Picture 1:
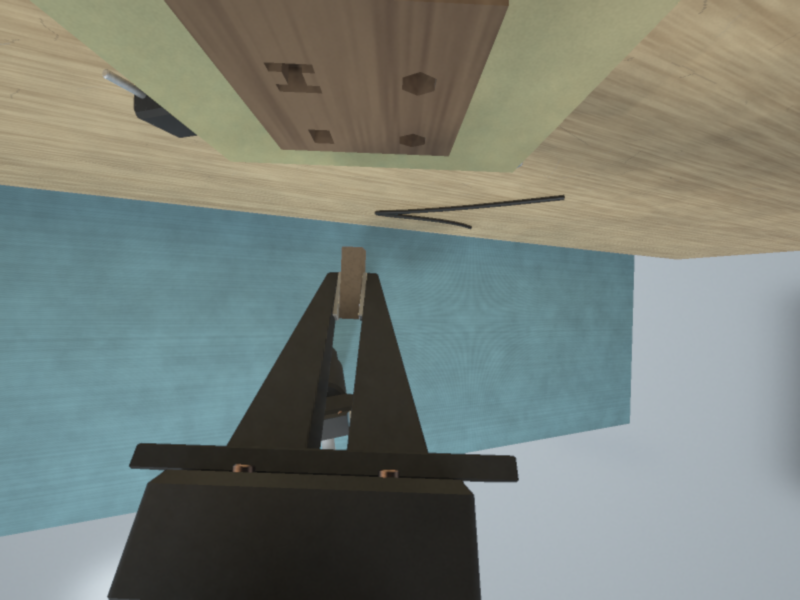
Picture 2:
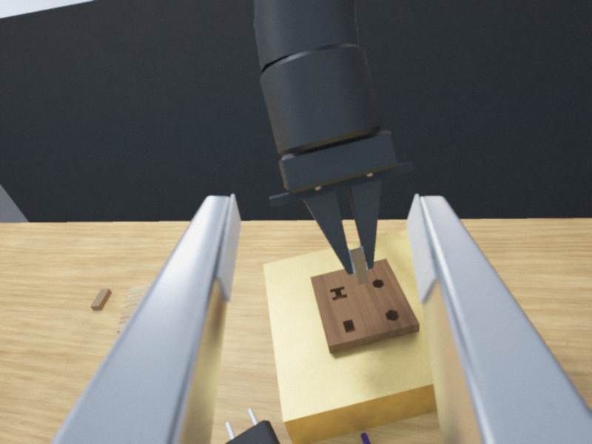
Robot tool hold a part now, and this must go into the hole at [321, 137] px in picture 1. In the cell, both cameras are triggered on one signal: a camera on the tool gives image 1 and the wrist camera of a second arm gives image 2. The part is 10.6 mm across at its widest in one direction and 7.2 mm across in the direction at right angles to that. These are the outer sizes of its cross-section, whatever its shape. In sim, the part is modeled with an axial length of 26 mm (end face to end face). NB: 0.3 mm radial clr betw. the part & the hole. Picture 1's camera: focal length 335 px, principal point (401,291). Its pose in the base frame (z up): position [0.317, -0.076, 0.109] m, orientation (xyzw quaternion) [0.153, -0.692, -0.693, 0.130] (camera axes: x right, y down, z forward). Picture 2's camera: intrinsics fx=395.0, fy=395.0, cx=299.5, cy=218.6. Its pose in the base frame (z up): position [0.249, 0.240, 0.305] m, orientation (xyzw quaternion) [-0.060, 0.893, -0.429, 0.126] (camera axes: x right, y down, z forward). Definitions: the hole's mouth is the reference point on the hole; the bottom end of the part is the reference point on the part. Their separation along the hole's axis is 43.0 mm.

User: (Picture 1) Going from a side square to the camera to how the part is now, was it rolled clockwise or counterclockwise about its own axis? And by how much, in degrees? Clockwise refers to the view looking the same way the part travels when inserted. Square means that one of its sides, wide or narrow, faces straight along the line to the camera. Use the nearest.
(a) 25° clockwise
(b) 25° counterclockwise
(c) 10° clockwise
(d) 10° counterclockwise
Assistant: d

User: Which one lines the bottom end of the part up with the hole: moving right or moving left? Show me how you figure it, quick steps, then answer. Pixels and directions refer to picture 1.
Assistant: Tip at (354,248), hole at (321,137)
Gap along the axis ≈ 43.0 mm
Pushed straight in, it lands at (358,132)
Its miss has a component of 36.4 px right
Scale that way ≈ 2.72 px/mm
Offset = 36.4 / 2.72 = 13.4 mm
Answer: Left

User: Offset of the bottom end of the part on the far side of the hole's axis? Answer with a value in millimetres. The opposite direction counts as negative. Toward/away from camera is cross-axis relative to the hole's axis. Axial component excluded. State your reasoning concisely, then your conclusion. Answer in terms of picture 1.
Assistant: Picture 1: tip at (354,248), hole at (321,137)
Picture 2: tip at (360,278), hole at (349,326)
Let g be the gap along the axis, d the offset away from picture 1's camera, and s the offset to the right in picture 1
s ≈ 13.4 mm
In picture 1 it looks 35.9 mm out along the axis: 0.91 g + 0.41 d - 0.02 s = 35.9
In picture 2 it looks 31.3 mm out along the axis: 0.6 g - 0.8 d - 0.04 s = 31.3
Solving: g = 43.1 mm, d = -7.5 mm
Answer: -7.5
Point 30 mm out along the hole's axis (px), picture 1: (319,215)
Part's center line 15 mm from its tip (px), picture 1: (352,289)
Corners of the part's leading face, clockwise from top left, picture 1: (341,246), (362,247), (366,250), (347,250)
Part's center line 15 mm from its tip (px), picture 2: (359,264)
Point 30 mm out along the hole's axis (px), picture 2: (345,300)
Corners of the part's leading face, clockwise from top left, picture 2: (353,275), (363,272), (368,282), (358,285)
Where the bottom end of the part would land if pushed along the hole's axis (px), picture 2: (365,316)
